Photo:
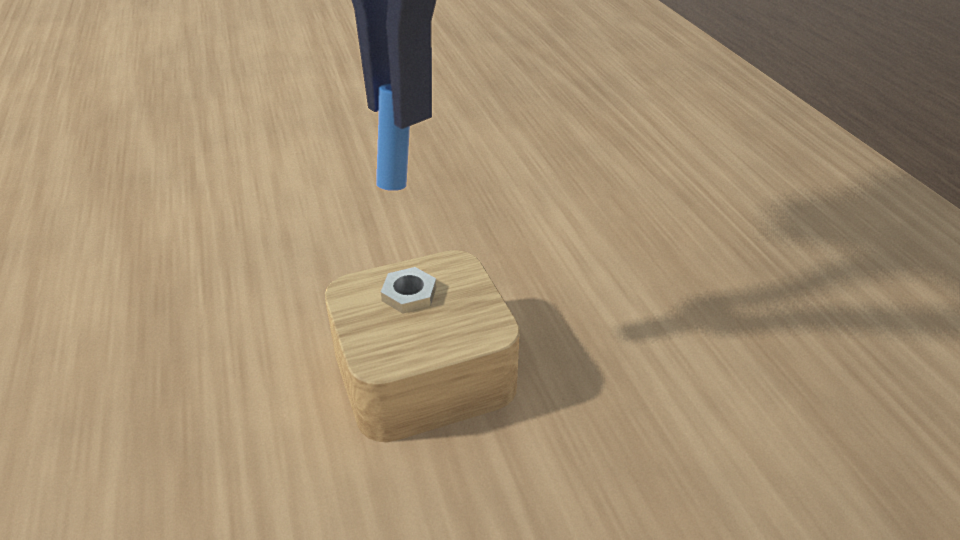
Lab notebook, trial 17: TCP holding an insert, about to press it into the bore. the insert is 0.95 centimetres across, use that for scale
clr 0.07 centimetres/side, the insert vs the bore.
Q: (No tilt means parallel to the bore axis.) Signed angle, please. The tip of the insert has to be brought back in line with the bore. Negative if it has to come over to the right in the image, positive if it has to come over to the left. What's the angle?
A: -7°
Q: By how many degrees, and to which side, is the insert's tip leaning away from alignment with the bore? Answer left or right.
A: 7 degrees, left
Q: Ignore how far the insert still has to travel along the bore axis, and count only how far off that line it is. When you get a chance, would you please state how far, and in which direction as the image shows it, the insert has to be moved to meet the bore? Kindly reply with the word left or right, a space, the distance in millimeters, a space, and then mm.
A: right 2.8 mm
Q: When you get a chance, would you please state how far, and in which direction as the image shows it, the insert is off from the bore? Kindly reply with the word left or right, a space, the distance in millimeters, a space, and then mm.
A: left 2.8 mm
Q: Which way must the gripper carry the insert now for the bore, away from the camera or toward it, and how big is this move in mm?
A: Away from the camera, 2.1 mm.
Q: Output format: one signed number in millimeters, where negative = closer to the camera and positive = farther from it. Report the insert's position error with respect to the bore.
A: -2.1
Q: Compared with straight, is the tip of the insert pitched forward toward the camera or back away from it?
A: The tip is pitched forward toward the camera.
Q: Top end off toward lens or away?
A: away
